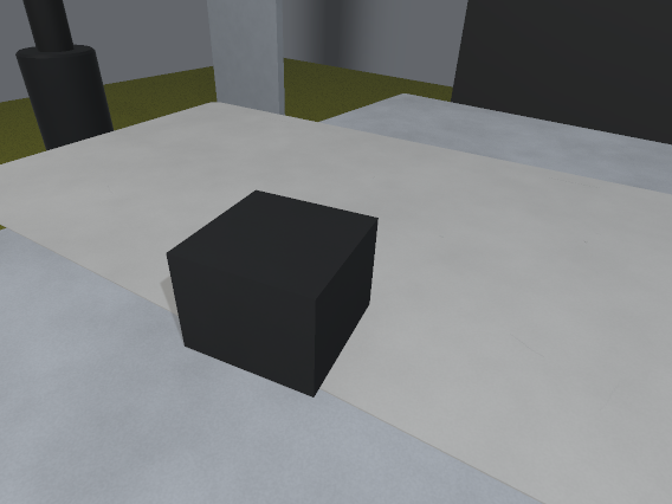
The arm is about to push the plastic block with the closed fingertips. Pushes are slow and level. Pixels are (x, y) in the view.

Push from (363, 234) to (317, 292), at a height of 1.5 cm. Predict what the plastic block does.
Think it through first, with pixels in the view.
In the view, it goes mostly down.
The center of mass is at (281, 282). Projected to the push's height, it's at (281, 292).
The push's line passes right of the center of mass.
Pushing down, right of the center of mass, turns it clockwise.
Answer: It slides, and turns clockwise by about 35° (seen from above).
